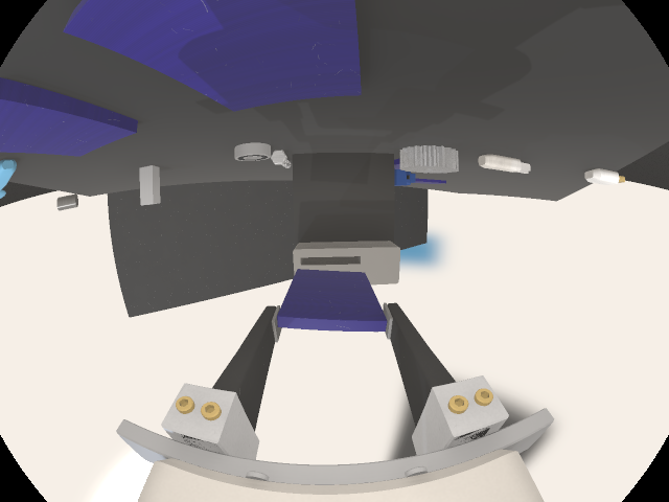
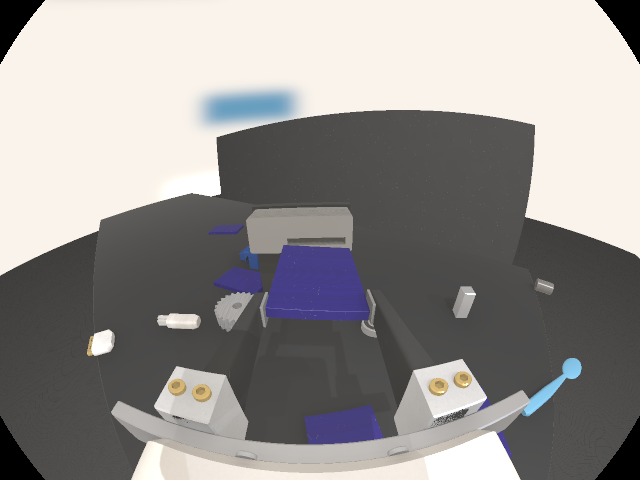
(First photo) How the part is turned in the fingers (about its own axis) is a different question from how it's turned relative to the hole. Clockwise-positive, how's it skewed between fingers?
+4°
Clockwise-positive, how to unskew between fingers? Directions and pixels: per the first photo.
-4°
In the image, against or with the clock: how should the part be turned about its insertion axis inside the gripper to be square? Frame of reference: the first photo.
against the clock
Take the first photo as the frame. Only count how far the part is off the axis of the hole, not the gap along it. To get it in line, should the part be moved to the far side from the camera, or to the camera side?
To the camera side, 3.7 mm.
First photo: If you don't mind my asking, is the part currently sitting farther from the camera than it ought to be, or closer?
farther
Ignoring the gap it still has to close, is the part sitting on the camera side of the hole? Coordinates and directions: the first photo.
No
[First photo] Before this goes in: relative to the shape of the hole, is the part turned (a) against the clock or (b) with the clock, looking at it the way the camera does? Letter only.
b
